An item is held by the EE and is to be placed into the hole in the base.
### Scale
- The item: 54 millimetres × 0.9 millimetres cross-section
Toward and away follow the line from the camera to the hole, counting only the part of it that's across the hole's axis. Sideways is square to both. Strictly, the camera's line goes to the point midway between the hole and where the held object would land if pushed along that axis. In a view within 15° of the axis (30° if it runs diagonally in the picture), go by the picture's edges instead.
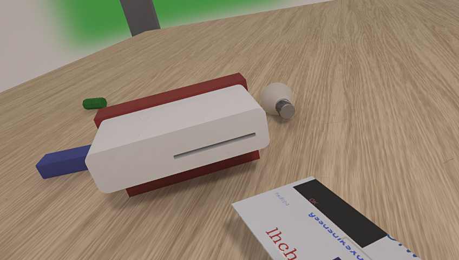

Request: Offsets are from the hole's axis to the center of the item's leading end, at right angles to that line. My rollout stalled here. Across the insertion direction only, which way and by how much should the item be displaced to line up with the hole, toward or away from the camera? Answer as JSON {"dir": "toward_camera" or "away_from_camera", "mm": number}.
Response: {"dir": "toward_camera", "mm": 17.7}
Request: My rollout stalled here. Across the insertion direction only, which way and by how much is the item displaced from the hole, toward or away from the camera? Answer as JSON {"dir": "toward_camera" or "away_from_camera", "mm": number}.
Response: {"dir": "away_from_camera", "mm": 17.7}
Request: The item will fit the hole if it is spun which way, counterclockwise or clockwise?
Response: counterclockwise
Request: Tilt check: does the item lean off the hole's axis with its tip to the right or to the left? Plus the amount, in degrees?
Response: left, 13 degrees
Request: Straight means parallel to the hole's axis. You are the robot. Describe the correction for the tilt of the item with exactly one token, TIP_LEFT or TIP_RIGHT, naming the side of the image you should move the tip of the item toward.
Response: TIP_RIGHT
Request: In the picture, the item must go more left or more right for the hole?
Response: More left
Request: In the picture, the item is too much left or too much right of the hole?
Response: Too much right
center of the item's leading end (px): x=273, y=189
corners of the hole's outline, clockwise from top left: x=173, y=155, x=255, y=132, x=255, y=136, x=174, y=159
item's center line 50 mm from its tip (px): x=340, y=254
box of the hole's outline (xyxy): [173, 132, 255, 159]
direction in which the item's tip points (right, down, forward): [-0.44, -0.38, 0.81]
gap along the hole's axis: 42.2 mm
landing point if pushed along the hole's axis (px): x=252, y=152
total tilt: 14 degrees
